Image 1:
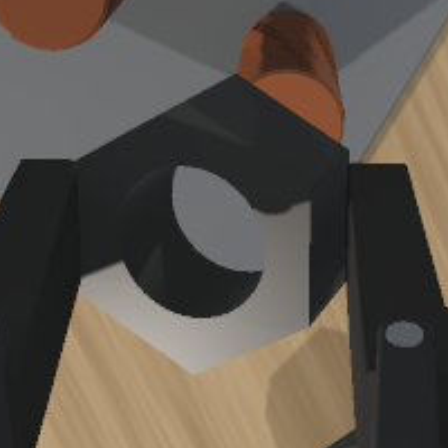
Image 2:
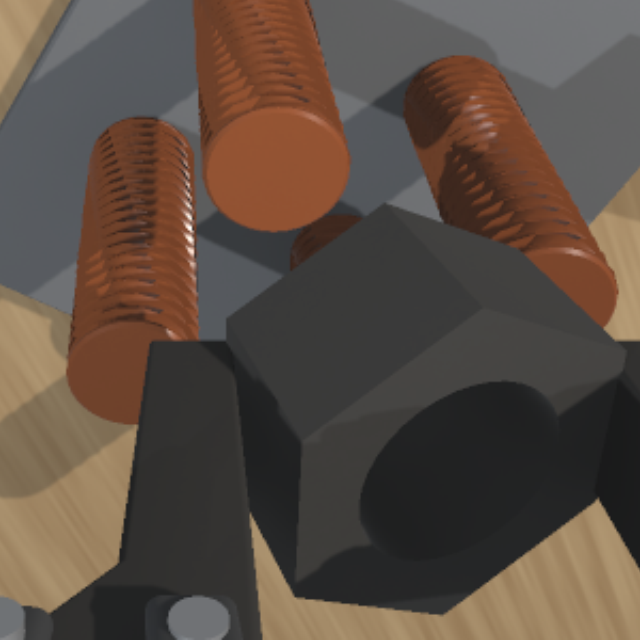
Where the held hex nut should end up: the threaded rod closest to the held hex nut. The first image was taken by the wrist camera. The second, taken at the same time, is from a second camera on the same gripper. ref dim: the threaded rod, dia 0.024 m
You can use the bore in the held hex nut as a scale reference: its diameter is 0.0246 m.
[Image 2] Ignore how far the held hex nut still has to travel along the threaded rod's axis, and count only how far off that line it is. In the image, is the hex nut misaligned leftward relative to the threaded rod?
No
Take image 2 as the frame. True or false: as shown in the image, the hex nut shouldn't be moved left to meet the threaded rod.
False
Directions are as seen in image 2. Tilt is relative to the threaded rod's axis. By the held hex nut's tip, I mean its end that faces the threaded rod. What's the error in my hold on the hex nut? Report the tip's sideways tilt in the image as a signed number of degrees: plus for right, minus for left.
-19°
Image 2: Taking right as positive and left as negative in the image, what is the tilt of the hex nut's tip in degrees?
-19°
